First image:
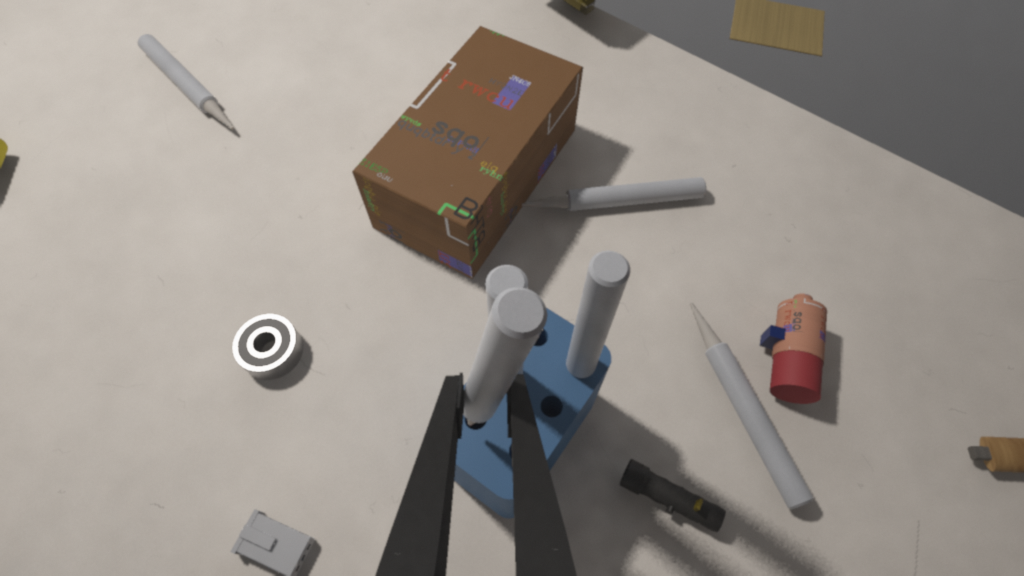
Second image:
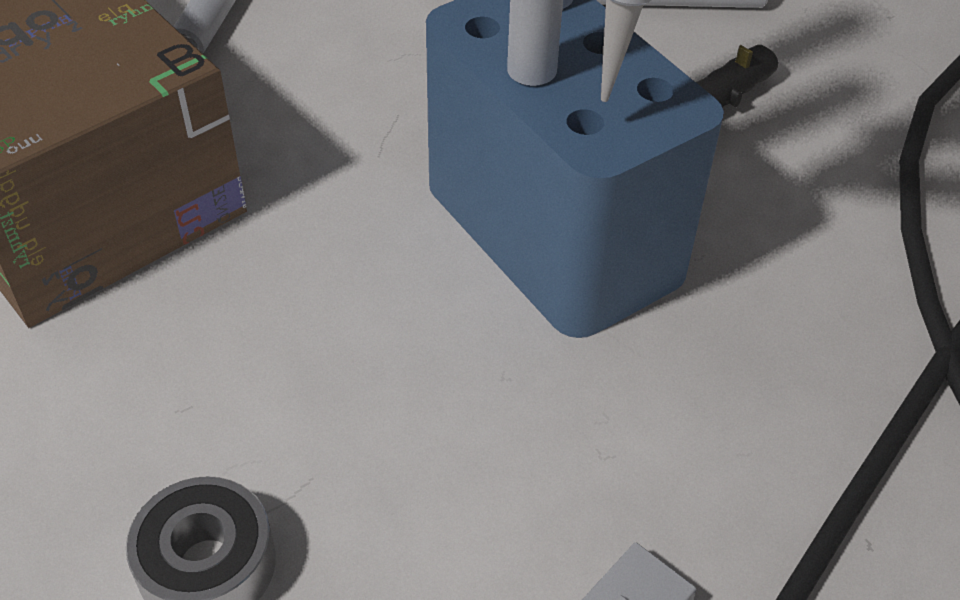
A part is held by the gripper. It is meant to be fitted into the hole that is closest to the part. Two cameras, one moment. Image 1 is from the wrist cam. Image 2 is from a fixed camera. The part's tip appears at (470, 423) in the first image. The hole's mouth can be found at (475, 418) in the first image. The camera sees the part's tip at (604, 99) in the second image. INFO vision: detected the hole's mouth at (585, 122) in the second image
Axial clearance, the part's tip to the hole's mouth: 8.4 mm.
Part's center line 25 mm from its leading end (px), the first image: (478, 404)
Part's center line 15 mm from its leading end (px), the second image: (617, 35)
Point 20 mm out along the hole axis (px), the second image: (593, 46)
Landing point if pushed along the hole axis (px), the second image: (600, 130)
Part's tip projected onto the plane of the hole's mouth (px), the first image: (471, 429)
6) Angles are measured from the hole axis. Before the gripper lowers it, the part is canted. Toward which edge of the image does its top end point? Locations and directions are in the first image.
Right
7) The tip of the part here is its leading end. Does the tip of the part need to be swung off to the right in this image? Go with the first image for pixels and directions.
Yes.
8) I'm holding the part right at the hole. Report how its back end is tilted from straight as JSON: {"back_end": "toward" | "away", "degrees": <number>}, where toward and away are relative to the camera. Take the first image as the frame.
{"back_end": "toward", "degrees": 4.1}
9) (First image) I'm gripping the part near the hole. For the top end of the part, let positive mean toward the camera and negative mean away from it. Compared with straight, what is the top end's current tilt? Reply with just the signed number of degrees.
4.1
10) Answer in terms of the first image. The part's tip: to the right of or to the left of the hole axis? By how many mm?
2.2 mm left
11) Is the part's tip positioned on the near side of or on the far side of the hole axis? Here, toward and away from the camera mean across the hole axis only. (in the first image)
Near side
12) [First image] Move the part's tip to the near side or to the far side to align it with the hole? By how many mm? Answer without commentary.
3.4 mm to the far side
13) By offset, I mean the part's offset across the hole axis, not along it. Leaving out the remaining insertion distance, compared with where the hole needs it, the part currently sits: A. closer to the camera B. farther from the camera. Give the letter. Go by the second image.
A
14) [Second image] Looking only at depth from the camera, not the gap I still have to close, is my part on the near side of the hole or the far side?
It's on the near side.
